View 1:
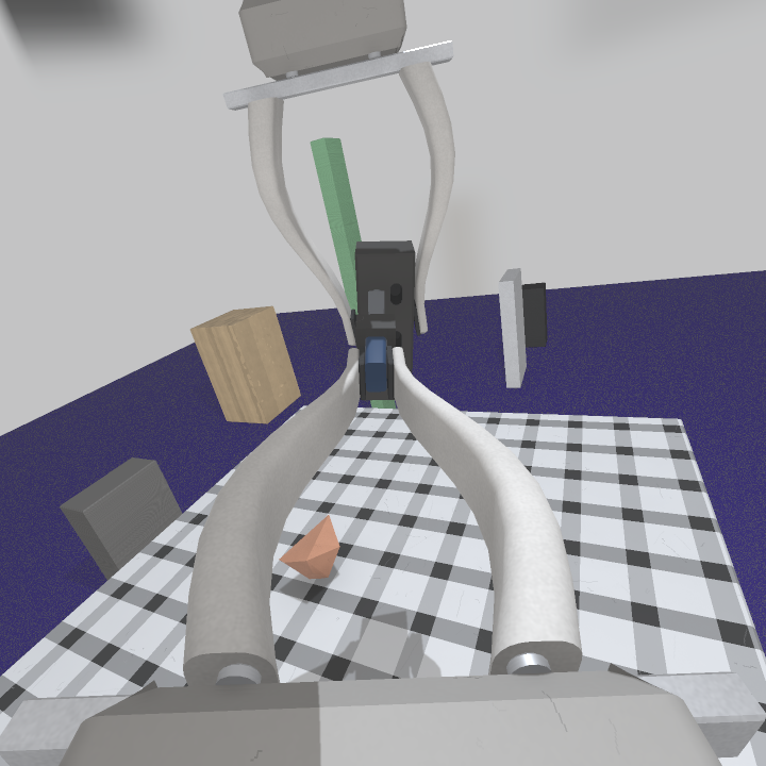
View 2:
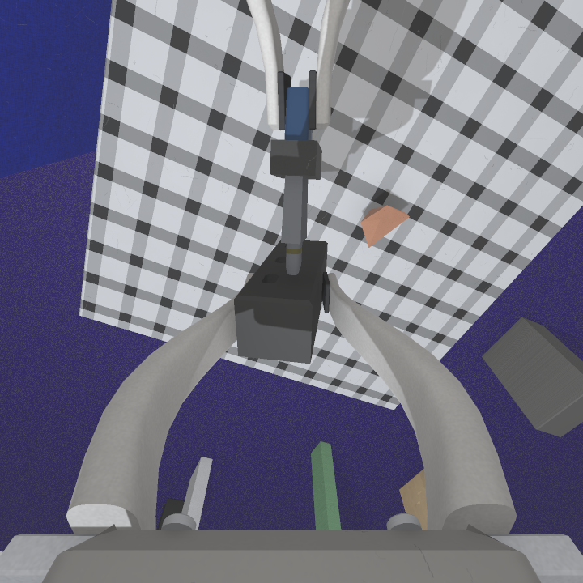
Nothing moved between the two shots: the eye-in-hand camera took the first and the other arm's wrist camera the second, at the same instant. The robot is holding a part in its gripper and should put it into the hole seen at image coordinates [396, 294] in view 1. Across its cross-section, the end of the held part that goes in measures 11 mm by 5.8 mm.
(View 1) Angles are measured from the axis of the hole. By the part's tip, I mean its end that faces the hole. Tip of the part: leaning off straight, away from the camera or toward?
Toward

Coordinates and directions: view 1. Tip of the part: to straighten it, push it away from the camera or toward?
Away

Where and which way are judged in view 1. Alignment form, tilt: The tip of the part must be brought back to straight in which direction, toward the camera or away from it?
The tip must be brought back 8° away from the camera.

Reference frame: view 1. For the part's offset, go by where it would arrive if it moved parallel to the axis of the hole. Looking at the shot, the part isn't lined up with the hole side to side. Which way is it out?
Left

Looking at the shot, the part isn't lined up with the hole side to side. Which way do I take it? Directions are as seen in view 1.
Right

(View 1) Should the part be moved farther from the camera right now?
Yes

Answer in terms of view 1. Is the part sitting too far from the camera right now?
No
